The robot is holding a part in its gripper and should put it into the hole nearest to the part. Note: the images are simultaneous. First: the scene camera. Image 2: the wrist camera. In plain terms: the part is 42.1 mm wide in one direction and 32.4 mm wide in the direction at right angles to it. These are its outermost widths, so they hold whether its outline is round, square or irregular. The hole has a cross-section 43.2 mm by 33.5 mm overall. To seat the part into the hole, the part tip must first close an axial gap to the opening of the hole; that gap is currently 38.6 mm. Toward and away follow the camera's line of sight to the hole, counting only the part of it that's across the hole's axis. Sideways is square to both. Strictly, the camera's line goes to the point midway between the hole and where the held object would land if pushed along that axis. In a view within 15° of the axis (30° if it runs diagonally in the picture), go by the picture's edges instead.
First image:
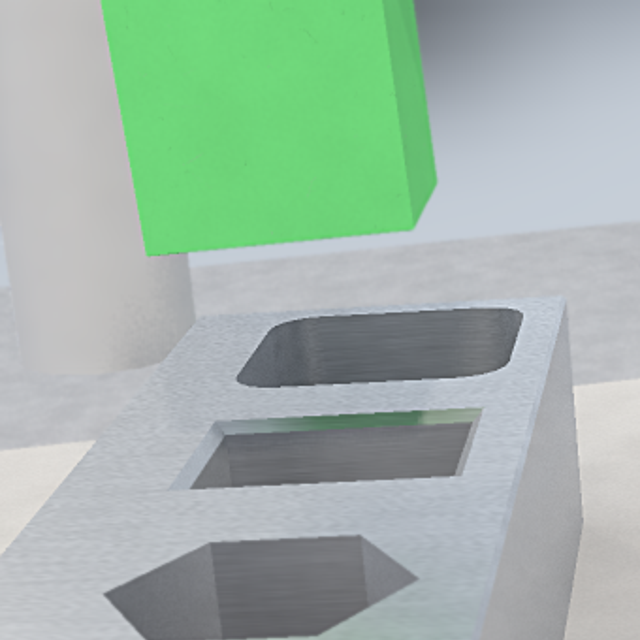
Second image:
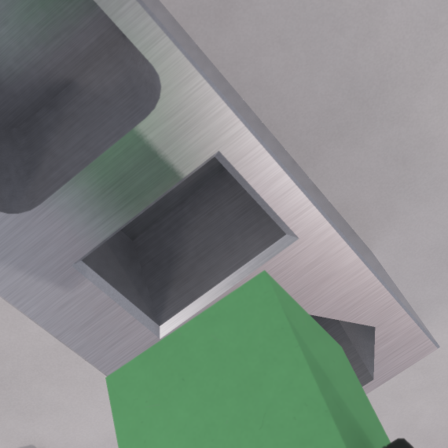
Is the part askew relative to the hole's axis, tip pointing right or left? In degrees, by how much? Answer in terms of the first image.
Right, 3°
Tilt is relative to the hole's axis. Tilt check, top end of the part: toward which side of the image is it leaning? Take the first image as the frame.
Left
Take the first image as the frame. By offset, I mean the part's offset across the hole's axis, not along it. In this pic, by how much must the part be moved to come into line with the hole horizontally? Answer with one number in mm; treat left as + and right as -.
-1.5 mm
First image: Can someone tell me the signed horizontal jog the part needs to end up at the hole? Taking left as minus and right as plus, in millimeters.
+1.5 mm
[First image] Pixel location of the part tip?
(297, 219)
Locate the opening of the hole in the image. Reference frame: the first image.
(332, 447)
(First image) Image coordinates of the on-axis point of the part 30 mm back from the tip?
(268, 32)
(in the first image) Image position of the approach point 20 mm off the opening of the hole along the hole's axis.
(319, 330)
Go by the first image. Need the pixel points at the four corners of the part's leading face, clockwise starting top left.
(190, 208), (438, 184), (414, 230), (146, 257)
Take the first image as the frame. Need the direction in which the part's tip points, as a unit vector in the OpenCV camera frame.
[0.11, 0.94, 0.33]
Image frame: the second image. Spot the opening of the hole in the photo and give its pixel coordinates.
(187, 251)
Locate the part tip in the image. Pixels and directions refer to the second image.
(224, 361)
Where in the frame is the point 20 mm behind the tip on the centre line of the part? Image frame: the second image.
(250, 434)
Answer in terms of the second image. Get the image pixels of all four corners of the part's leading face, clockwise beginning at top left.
(105, 376), (264, 269), (341, 345), (191, 438)
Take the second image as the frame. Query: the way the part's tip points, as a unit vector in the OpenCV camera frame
[-0.14, -0.59, 0.80]
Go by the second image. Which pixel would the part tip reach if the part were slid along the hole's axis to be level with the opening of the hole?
(183, 255)
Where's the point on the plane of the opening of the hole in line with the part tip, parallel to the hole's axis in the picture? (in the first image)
(322, 448)
